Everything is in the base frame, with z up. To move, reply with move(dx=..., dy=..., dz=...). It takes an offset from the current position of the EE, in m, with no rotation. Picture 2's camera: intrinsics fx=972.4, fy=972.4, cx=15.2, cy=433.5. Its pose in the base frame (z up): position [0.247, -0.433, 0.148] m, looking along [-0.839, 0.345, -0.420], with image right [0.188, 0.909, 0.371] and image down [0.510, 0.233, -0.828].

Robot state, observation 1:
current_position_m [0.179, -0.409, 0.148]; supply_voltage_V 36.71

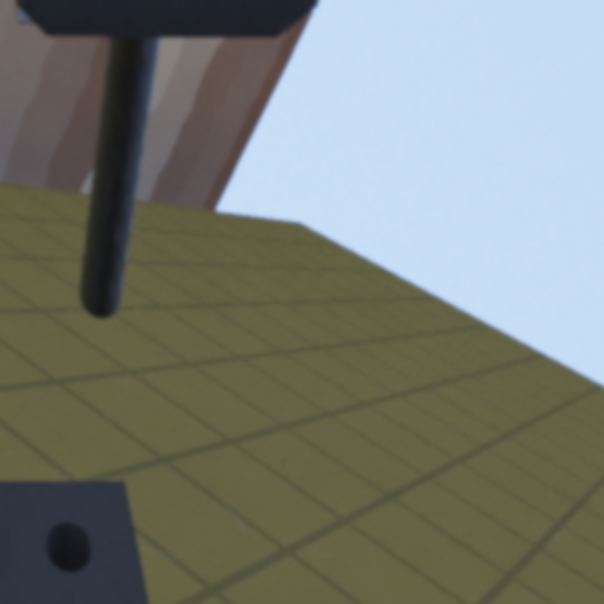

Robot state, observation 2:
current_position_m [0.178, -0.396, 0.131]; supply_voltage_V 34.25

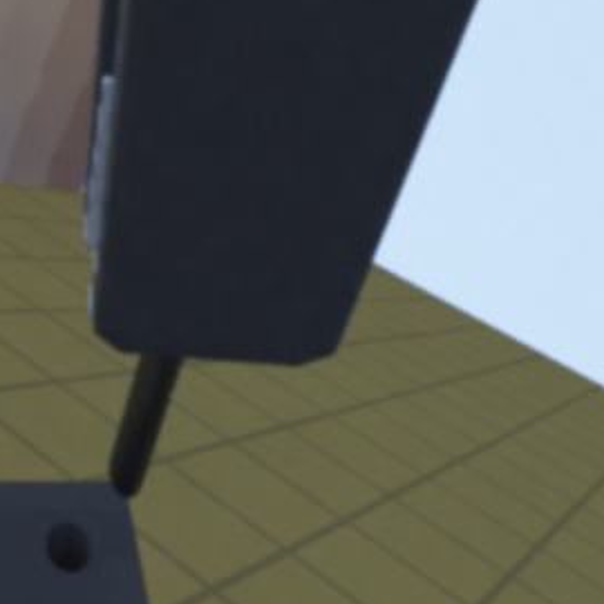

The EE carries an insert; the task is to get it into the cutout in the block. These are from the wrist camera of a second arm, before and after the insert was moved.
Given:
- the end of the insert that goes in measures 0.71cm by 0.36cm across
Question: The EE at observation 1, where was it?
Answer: [0.179, -0.409, 0.148]

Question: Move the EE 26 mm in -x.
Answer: move(dx=-0.026, dy=0.000, dz=0.000)

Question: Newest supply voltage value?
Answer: 34.25 V
